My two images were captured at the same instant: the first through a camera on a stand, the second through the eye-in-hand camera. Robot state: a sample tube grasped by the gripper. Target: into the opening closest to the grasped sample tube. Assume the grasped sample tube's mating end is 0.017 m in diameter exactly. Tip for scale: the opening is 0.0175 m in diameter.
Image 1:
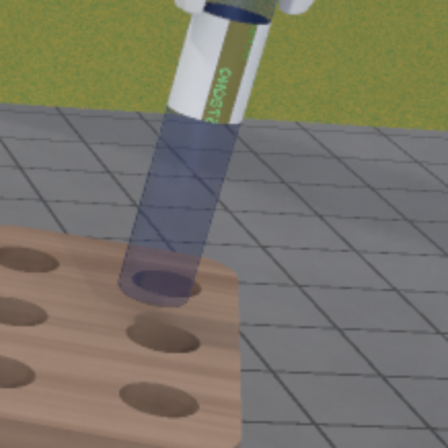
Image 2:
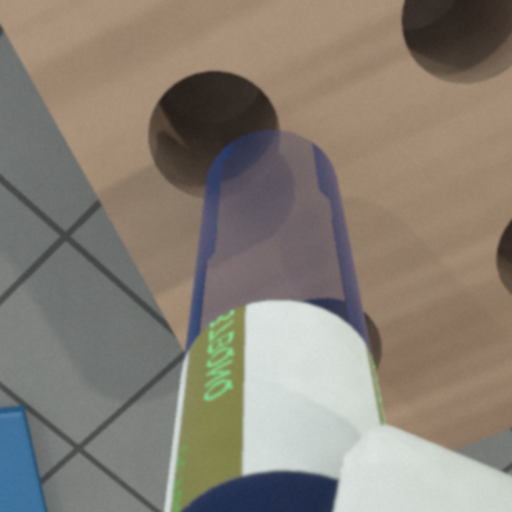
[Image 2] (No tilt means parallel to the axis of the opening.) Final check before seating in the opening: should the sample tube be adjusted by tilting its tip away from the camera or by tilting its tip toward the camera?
It should be adjusted by tilting its tip 3° away from the camera.

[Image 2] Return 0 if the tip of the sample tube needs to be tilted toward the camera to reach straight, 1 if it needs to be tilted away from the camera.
1

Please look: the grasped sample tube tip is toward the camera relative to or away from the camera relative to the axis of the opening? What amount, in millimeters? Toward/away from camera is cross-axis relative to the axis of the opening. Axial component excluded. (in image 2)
away, 6 mm

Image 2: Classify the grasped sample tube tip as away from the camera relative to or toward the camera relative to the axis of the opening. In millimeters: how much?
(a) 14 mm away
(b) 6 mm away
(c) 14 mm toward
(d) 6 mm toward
b

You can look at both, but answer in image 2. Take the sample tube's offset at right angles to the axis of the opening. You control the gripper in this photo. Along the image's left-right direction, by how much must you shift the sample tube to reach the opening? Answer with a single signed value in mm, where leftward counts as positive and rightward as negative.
+7 mm

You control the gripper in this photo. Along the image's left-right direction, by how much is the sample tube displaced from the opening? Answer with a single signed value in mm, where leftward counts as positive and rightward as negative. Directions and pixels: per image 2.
-7 mm
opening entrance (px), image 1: (163,337)
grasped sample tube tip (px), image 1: (151,294)
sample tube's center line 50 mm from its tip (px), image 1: (211,88)
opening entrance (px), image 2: (214,136)
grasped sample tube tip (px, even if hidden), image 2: (271,190)
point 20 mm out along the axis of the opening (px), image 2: (215,184)
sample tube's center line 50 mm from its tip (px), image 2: (279,422)
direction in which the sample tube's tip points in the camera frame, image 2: [0.05, -0.46, 0.89]
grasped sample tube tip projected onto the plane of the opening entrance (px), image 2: (268,173)
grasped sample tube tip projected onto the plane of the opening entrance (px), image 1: (145,322)

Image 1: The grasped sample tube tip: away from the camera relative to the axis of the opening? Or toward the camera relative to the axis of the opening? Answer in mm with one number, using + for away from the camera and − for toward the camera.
8

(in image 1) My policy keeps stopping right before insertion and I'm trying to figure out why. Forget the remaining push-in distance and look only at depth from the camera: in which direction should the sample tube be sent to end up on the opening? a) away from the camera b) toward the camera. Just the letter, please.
b
